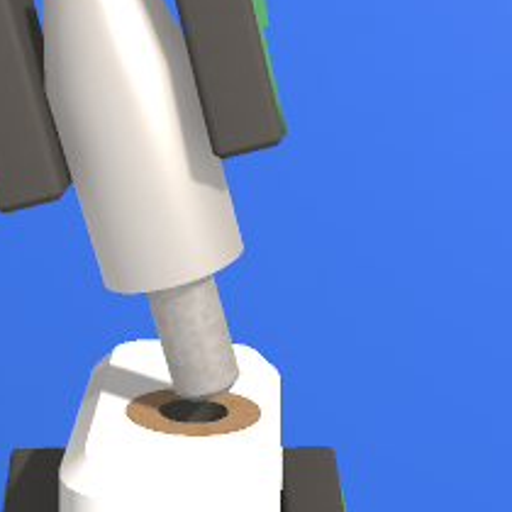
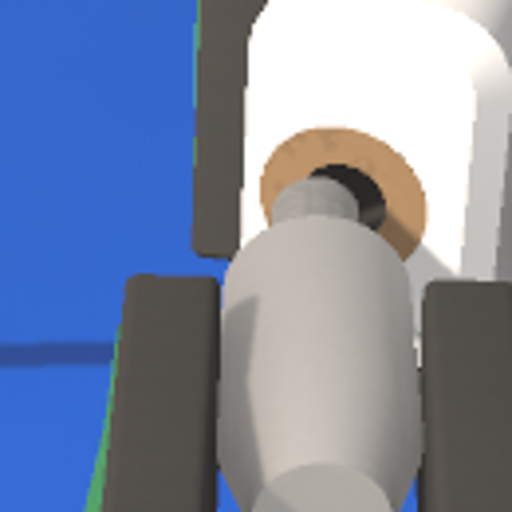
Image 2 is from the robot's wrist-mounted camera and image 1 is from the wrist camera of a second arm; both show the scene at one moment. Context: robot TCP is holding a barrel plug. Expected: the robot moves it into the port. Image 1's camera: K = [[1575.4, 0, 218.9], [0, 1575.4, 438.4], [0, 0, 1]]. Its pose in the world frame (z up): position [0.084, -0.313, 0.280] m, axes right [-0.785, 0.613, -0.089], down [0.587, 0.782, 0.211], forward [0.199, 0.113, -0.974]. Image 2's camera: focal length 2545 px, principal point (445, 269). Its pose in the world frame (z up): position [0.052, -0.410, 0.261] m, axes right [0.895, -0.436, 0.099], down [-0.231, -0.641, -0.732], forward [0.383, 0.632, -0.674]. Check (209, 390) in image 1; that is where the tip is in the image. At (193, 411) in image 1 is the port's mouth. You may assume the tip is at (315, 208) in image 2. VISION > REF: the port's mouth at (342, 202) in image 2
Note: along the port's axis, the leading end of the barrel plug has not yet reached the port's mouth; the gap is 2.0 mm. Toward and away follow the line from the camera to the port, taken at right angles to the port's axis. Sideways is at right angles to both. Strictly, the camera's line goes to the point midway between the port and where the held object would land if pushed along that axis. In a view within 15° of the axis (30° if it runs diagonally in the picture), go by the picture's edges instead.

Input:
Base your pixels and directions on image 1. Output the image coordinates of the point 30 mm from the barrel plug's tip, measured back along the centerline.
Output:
(105, 25)

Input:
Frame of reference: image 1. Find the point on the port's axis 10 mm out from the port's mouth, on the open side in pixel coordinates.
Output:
(196, 293)

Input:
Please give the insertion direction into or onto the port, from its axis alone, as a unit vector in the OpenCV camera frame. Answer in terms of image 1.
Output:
[-0.03, 0.93, 0.37]

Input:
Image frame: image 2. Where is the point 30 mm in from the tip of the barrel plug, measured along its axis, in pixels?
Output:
(321, 479)

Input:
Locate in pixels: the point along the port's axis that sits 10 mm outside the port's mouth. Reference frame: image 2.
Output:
(299, 283)

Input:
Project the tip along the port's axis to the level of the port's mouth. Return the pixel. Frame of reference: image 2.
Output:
(323, 193)

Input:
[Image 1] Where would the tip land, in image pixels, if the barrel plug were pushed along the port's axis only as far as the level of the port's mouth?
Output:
(209, 413)

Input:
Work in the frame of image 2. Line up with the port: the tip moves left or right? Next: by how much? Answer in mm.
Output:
right, 1.4 mm

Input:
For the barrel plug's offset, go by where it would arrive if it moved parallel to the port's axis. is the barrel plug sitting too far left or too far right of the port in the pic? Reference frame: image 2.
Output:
too far left

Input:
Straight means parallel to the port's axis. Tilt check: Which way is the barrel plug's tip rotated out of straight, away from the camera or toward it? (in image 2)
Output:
The tip is rotated 9° away from the camera.

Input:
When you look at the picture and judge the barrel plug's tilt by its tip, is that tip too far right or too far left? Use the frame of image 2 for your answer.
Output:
The tip is too far left.

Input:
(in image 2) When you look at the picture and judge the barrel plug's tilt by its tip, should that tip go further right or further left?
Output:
The tip should go further right.

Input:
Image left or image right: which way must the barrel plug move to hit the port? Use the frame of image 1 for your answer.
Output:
Image left

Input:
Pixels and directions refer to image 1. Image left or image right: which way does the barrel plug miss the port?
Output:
Image right
